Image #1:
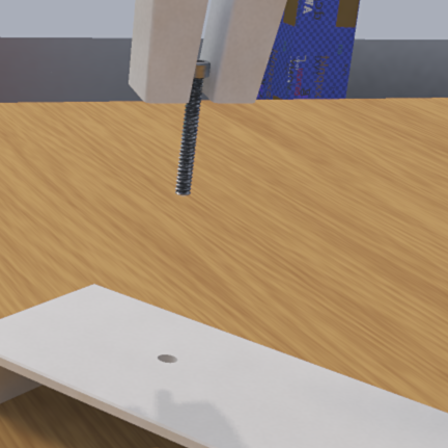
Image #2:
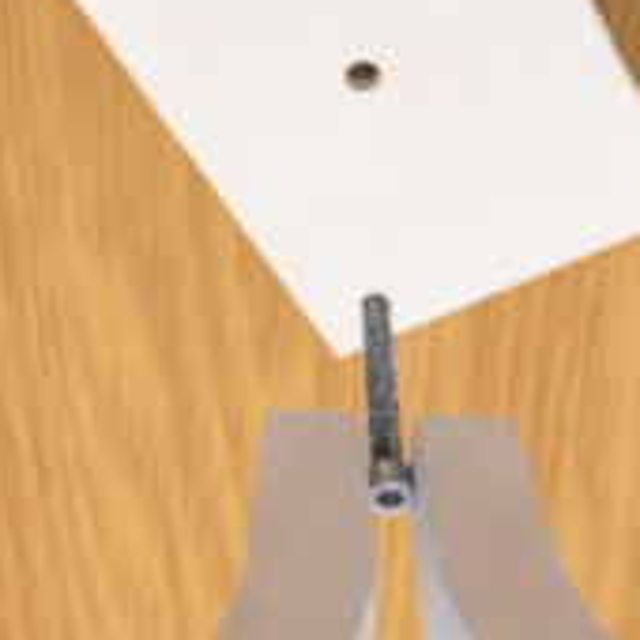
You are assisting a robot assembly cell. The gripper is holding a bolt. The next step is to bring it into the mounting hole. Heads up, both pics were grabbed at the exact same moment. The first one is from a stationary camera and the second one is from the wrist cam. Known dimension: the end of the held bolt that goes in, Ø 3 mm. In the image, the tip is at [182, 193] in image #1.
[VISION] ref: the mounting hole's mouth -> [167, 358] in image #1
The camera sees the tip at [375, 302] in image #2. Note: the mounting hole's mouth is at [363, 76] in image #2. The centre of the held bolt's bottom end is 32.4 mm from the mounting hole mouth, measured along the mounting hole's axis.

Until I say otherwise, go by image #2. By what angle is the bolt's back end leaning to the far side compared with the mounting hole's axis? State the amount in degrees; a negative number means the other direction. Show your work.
Tip at [375, 302]
20 mm back along its center line: [386, 456]
If it were straight, that would be at [386, 456]
The difference has a component of 0.1 px to the far side
At about 8.0 px/mm, that's 0.1 / 8.0 = 0.0 mm
Its back end leans asin(0.0 / 20) = 0° that way
Final answer: 0

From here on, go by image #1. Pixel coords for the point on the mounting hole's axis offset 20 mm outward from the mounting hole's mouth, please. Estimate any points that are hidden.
[178, 260]

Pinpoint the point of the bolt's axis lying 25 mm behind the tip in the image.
[197, 61]

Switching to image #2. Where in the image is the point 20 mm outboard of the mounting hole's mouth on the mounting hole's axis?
[372, 201]

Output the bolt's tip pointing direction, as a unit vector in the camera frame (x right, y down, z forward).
[-0.04, -0.76, 0.65]

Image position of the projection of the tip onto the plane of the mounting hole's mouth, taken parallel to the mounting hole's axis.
[360, 92]

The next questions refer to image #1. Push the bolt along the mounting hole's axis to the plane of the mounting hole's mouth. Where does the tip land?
[164, 354]
